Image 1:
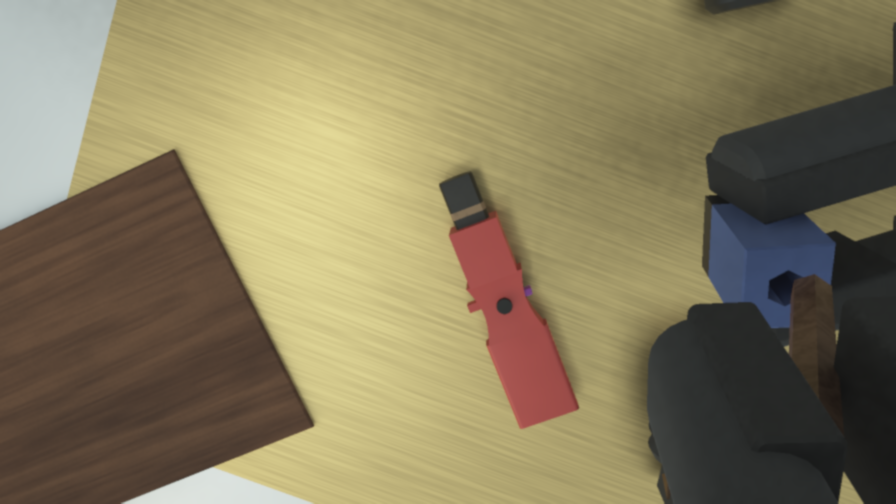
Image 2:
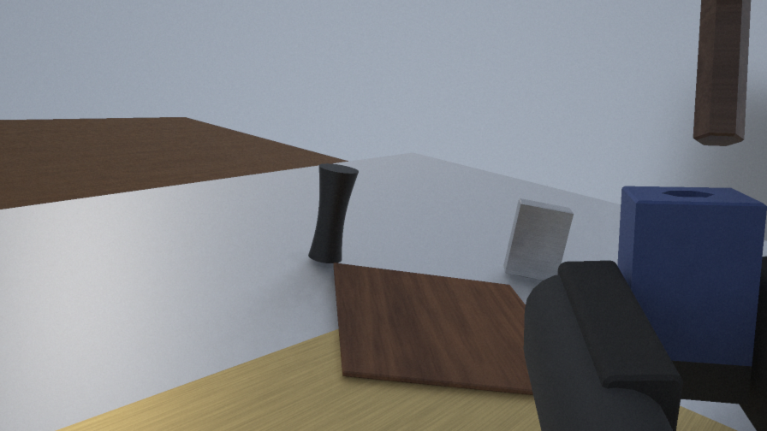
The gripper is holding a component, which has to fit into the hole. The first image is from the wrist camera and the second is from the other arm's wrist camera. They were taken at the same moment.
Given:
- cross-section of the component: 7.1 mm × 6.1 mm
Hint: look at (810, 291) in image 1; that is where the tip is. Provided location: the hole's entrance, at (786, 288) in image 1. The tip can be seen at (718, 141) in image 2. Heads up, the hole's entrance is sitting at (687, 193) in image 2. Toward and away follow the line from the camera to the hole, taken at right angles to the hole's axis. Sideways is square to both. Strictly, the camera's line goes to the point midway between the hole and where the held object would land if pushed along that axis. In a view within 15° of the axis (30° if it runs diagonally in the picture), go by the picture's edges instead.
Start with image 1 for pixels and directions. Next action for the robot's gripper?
Swing the component's back end 13 deg right and 15 deg farther from the camera, pivoting on its tip. Twist it 5 deg counterclockwise, as seen from its back end. Move the component 3.0 mm left and 2.1 mm farther from the camera. Then guide it straight in.
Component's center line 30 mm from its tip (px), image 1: (812, 369)
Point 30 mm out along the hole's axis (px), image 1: (853, 373)
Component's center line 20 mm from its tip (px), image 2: (724, 17)
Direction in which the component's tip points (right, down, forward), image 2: [-0.12, 0.98, -0.14]
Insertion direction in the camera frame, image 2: [0.01, 0.98, 0.18]
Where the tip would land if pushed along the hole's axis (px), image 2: (713, 195)
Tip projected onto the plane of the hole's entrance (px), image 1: (794, 271)
